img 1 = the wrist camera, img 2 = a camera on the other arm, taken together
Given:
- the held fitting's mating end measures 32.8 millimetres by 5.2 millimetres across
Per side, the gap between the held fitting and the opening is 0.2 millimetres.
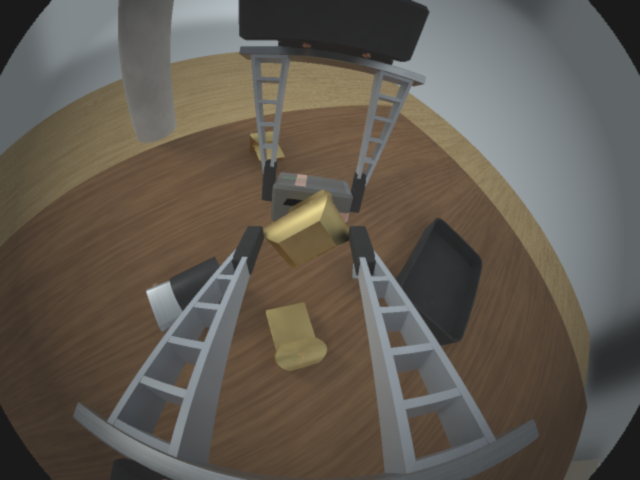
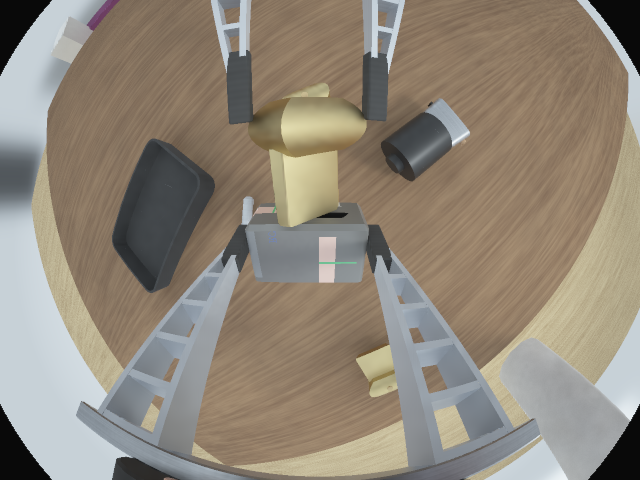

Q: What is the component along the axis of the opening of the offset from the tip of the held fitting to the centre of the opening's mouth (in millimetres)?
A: 1

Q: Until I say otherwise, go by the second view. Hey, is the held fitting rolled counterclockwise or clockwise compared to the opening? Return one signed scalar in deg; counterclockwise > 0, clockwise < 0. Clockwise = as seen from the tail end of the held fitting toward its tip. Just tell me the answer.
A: 39

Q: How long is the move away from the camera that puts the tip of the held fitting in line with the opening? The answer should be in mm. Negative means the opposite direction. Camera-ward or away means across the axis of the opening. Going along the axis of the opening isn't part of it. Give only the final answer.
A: 2

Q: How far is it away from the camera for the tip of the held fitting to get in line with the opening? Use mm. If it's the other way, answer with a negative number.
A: 2

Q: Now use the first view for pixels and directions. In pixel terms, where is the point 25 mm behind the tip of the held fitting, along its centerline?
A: (307,219)

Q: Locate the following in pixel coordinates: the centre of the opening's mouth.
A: (307,204)

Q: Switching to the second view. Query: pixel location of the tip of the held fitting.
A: (312,215)

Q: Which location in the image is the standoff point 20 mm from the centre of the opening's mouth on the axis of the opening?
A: (312,172)

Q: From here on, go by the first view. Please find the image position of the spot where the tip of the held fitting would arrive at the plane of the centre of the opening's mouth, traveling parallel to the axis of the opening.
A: (307,201)

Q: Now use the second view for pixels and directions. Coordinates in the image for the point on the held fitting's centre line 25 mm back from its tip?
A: (309,161)

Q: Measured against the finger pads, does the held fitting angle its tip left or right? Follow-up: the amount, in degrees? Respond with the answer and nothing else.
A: 2° right

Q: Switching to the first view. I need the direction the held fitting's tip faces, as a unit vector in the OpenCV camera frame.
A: [-0.04, -0.55, 0.84]

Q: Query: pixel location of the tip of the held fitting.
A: (307,201)

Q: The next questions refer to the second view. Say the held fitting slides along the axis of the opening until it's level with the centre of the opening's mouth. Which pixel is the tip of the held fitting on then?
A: (312,217)

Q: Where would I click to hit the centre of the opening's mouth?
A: (313,215)

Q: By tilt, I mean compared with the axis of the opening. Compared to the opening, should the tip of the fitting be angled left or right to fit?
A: Left.

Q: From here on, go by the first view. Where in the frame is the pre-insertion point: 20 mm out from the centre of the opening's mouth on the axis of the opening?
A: (305,217)

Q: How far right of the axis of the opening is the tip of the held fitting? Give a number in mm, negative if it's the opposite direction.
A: 0
